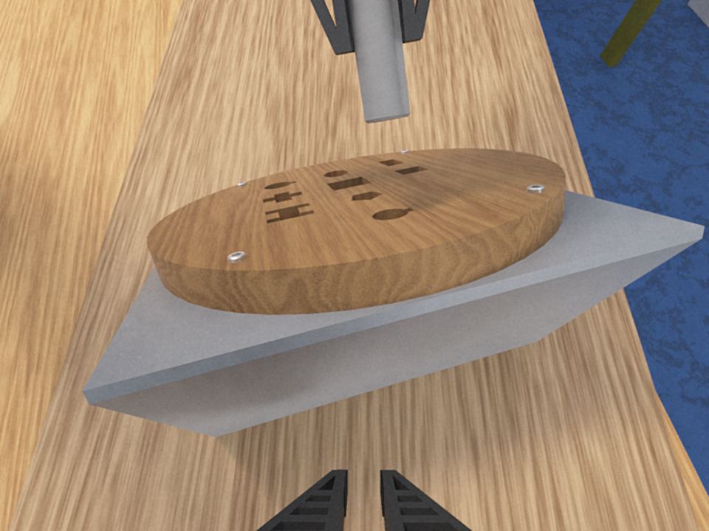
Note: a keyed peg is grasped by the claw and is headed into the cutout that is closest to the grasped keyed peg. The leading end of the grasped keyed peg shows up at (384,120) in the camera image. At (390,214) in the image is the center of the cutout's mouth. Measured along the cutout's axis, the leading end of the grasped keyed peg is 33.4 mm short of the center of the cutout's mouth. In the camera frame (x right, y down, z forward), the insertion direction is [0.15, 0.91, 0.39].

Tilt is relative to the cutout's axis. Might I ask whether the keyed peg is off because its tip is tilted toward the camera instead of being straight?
Yes

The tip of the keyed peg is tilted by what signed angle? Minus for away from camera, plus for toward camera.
+6°

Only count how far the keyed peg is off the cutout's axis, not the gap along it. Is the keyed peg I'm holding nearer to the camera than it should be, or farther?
It's nearer than it should be.

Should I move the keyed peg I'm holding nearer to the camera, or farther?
I should move it farther.

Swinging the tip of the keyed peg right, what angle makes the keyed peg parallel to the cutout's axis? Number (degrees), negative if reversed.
-1

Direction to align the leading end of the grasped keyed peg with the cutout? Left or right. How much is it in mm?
Left, 1.9 mm

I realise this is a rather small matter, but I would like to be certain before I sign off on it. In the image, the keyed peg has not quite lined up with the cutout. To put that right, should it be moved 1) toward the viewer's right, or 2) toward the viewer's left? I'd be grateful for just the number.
2

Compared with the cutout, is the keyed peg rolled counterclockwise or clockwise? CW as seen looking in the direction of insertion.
Clockwise

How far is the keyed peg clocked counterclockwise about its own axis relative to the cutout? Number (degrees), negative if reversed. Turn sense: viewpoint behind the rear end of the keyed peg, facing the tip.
-17

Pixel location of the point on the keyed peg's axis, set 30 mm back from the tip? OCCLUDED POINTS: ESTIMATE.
(370,12)

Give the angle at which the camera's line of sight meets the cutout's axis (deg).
73°

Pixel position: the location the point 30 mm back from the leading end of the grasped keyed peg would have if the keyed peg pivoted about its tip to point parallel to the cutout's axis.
(371,10)

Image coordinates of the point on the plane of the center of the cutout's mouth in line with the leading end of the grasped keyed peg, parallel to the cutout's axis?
(396,221)
